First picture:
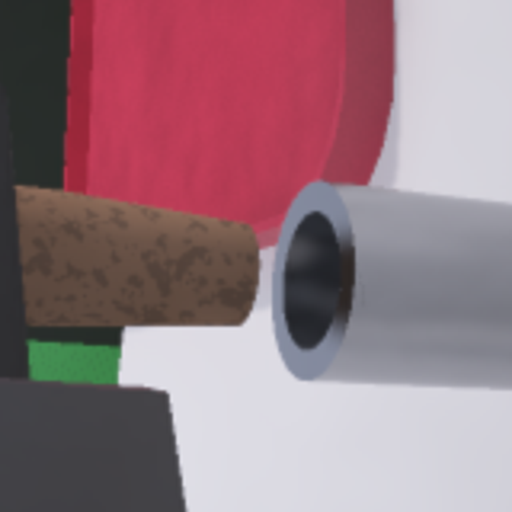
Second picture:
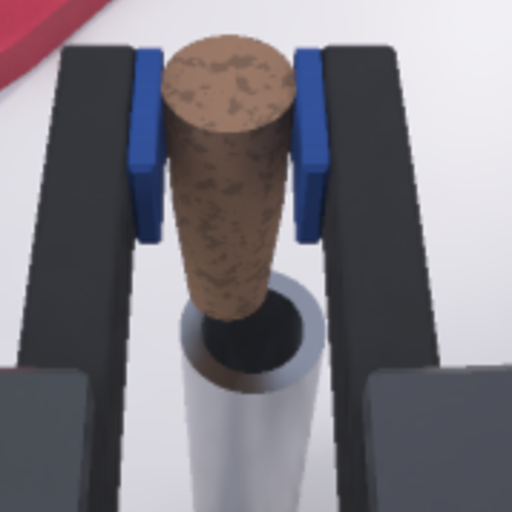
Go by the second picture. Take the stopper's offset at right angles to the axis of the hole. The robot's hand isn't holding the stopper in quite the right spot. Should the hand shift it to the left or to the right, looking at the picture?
It should shift it to the right.

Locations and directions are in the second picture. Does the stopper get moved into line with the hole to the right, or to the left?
right

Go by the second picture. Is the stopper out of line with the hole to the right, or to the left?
left

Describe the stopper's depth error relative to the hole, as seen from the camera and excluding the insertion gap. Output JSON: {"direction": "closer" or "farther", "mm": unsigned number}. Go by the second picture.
{"direction": "farther", "mm": 2.7}

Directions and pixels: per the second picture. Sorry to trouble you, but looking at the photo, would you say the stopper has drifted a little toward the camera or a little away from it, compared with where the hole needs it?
away
